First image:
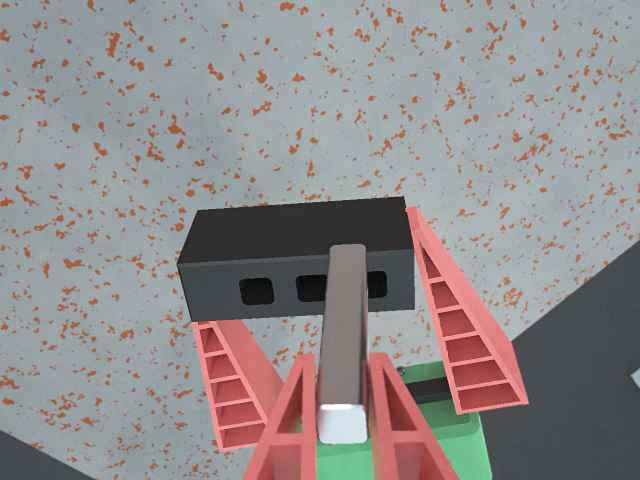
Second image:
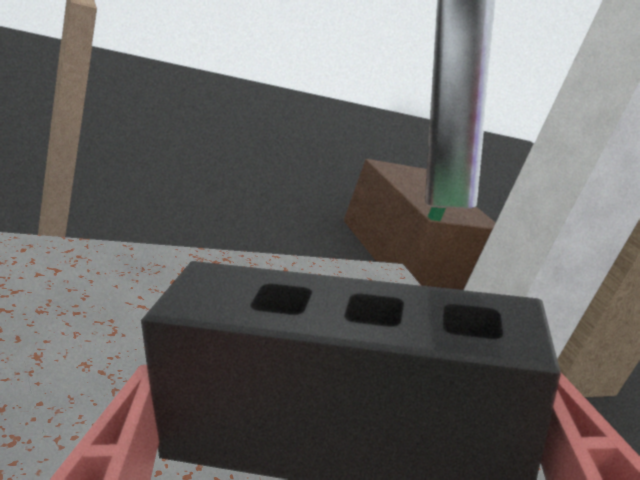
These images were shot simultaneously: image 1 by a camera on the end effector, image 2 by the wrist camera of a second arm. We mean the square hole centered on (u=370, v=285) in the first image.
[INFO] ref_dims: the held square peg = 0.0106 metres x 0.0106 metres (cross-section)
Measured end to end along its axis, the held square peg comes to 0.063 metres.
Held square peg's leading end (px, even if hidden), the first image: (348, 259)
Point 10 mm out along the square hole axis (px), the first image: (371, 304)
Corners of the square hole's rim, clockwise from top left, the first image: (352, 272), (386, 270), (387, 297), (354, 299)
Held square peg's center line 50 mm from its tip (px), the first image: (343, 379)
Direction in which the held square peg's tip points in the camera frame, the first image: [0.06, -0.50, 0.87]
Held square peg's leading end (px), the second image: (450, 200)
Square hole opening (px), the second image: (472, 320)
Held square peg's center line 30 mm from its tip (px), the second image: (461, 54)
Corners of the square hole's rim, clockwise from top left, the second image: (443, 302), (500, 309), (504, 340), (442, 333)
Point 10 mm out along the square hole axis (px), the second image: (478, 275)
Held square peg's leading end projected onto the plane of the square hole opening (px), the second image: (442, 266)
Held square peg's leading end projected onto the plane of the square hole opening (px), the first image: (347, 230)
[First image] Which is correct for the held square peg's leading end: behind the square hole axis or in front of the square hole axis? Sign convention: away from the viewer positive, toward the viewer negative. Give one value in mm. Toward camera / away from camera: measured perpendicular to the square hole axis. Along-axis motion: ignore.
-21.5
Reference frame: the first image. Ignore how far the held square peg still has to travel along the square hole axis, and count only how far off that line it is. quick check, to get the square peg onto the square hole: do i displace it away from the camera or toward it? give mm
away from the camera, 21.5 mm
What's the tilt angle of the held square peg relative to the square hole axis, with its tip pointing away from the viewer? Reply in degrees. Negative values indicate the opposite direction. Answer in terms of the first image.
3
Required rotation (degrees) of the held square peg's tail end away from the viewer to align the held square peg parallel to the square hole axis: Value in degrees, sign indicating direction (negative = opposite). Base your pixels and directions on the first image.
3
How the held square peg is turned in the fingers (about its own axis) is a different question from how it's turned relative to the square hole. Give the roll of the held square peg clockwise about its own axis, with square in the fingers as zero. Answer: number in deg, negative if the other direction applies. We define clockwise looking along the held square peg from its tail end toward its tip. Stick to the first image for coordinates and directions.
-4
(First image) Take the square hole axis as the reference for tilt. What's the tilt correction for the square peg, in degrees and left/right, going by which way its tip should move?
2° left
